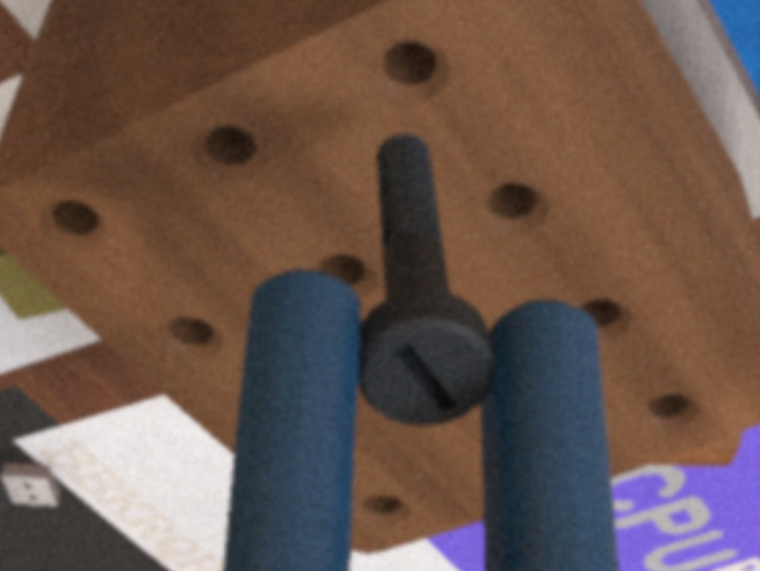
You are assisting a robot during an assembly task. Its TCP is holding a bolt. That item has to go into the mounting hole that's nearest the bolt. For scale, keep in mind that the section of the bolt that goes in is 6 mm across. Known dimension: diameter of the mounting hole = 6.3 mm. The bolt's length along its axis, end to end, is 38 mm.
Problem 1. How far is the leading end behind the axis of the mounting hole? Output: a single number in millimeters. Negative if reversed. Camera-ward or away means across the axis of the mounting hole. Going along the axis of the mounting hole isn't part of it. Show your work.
Leading end at (403, 156), mounting hole at (409, 71)
Gap along the axis ≈ 11.5 mm
Pushed straight in, it lands at (404, 88)
Its miss has a component of 17.5 px away from the viewer
Scale that way ≈ 6.91 px/mm
Offset = 17.5 / 6.91 = 2.5 mm
Answer: +2.5
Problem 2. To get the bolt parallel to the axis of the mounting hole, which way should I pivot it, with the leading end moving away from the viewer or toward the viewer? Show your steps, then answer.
If it were straight, the bolt would be seen about 42° from end-on
It's seen about 29° from end-on
Its rear end leans 42 - 29 = 13° toward the viewer, so its leading end points away from the viewer
Answer: toward
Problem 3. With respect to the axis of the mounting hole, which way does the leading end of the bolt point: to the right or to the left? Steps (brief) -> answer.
Leading end at (403, 156)
30 mm back along its center line: (420, 320)
If it were straight, that would be at (403, 376)
The difference has a component of 17.3 px to the right
At about 11.28 px/mm, that's 17.3 / 11.28 = 1.5 mm
Its rear end leans asin(1.5 / 30) = 3° that way, so its leading end points to the left
Answer: left
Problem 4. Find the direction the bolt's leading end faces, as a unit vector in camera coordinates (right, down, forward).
[-0.13, -0.37, 0.92]
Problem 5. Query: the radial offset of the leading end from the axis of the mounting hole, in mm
2.6
